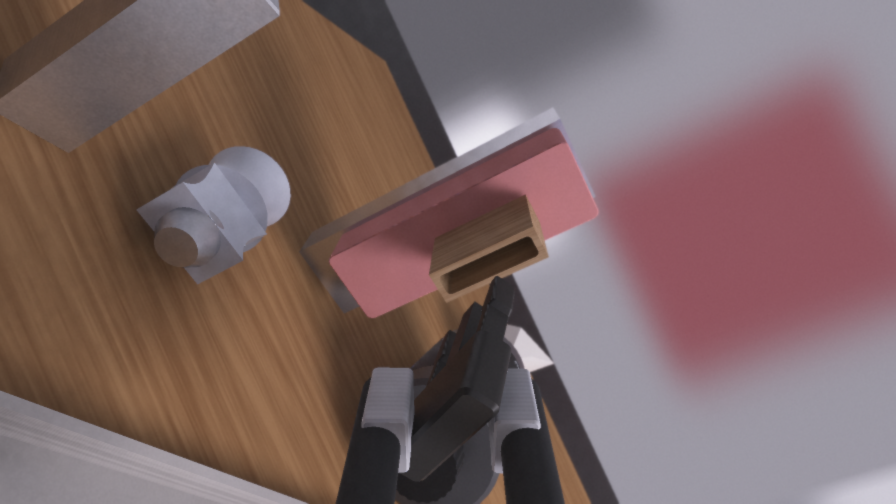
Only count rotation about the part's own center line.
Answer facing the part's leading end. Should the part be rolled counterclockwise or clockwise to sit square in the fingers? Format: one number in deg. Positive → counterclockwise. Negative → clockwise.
-31
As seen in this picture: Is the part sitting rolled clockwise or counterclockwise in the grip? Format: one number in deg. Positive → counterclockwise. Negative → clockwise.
-31
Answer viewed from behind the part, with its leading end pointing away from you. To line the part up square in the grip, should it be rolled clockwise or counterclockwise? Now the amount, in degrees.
Counterclockwise, 31°
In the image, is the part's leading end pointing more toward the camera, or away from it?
Away
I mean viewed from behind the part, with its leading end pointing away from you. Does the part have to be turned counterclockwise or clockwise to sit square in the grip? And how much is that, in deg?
Counterclockwise, 31°
